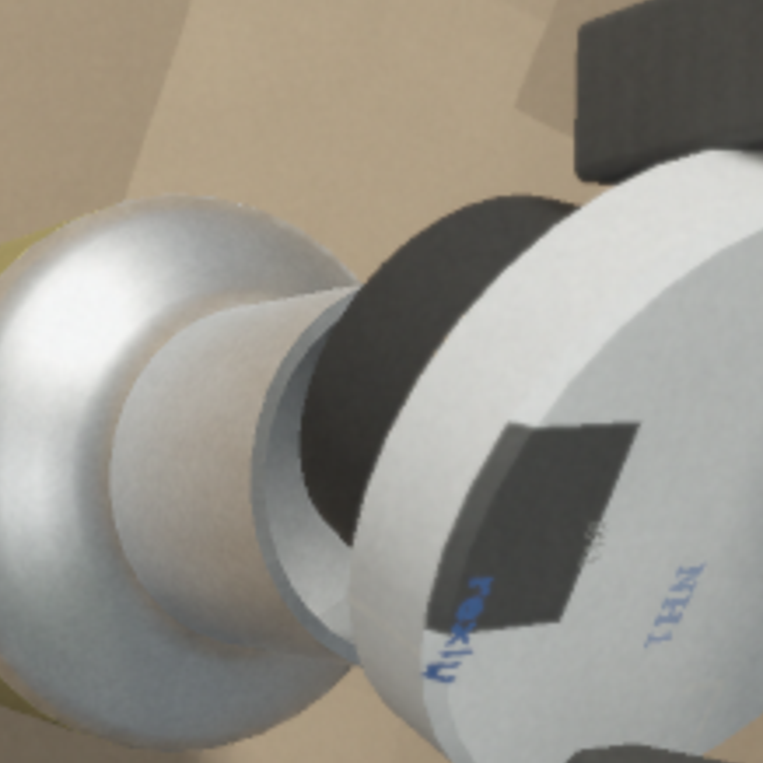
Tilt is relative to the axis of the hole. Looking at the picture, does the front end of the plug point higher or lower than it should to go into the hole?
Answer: higher
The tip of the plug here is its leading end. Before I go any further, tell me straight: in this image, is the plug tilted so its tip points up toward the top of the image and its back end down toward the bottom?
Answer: Yes
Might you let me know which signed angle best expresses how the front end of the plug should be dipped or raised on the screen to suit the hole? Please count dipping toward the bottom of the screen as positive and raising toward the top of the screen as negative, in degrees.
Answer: +26°
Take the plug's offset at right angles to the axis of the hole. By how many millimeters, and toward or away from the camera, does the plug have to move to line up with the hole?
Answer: 8.4 mm away from the camera.
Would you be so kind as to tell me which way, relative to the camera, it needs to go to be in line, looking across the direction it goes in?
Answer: Away from the camera
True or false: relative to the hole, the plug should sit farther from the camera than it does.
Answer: True
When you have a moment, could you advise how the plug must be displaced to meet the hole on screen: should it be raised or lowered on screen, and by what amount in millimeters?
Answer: Lowered, 7.5 mm
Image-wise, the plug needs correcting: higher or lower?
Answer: Lower
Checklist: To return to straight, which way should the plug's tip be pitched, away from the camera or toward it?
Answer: The tip should be pitched 4° away from the camera.
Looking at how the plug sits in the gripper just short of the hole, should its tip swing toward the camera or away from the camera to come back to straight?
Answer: Its tip should swing 4° away from the camera.
